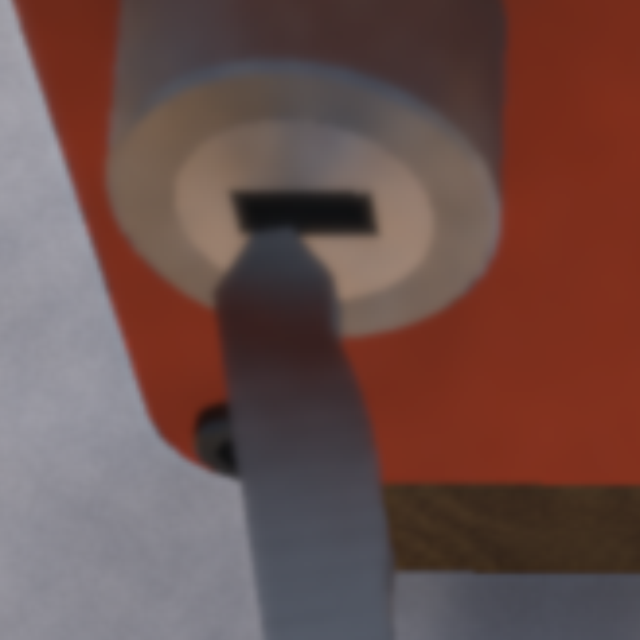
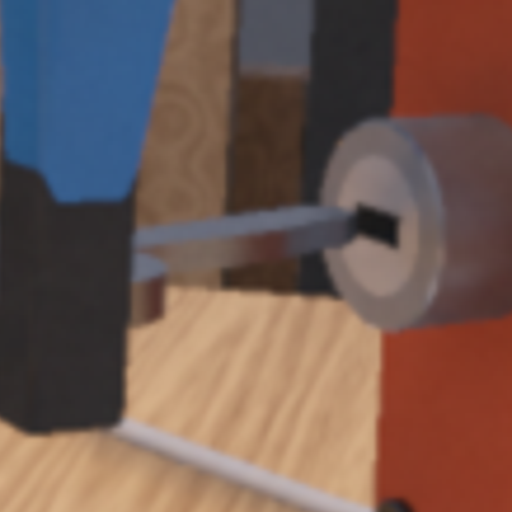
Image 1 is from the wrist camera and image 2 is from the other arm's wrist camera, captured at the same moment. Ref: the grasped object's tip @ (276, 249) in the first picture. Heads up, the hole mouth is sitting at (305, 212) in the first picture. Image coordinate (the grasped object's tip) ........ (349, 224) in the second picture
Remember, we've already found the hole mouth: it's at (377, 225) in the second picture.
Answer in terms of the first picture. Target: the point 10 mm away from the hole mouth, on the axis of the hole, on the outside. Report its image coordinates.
(294, 385)

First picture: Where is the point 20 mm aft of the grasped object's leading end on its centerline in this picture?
(331, 600)

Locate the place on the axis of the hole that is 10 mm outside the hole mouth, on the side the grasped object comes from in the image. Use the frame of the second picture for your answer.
(283, 233)

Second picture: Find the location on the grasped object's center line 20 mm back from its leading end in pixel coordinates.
(178, 248)

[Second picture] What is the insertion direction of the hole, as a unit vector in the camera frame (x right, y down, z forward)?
[0.83, -0.04, 0.56]

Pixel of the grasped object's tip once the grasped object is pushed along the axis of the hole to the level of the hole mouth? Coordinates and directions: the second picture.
(369, 222)

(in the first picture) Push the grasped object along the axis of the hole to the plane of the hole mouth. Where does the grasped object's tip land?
(278, 211)

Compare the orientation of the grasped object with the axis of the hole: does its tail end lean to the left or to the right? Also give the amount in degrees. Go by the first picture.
right, 10.1 degrees

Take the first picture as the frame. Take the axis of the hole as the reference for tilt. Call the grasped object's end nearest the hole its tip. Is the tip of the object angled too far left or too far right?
Too far left

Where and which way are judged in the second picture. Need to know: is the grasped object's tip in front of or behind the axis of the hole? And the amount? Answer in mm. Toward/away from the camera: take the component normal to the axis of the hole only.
behind, 1 mm
